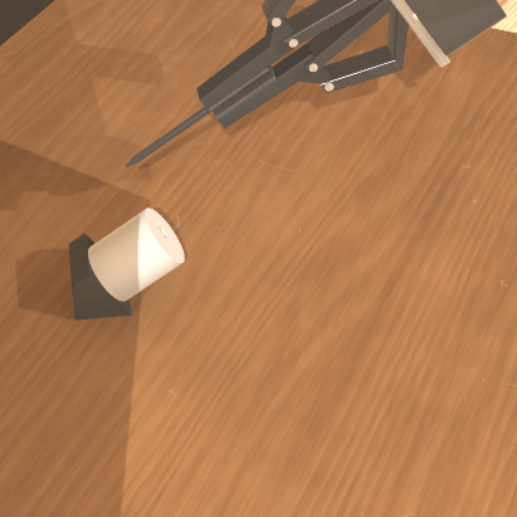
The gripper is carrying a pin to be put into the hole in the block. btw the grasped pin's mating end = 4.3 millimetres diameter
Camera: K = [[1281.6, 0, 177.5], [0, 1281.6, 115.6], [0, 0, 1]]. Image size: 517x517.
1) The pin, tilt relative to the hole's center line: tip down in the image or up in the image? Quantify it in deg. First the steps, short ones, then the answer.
Tip at (125, 166)
50 mm back along its center line: (201, 113)
If it were straight, that would be at (201, 113)
The difference has a component of 0.1 px down in the image
At about 1.93 px/mm, that's 0.1 / 1.93 = 0.1 mm
Its rear end leans asin(0.1 / 50) = 0° that way
Answer: 0 deg
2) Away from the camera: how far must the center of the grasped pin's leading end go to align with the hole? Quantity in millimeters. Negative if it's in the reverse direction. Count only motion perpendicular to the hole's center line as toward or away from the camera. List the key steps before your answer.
Tip at (125, 166), hole at (163, 232)
Gap along the axis ≈ 1.3 mm
Pushed straight in, it lands at (123, 168)
Its miss has a component of 3.6 px away from the camera
Scale that way ≈ 0.56 px/mm
Offset = 3.6 / 0.56 = 6.4 mm
Answer: -6.4
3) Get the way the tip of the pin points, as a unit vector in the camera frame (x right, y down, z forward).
[-0.80, 0.56, 0.23]
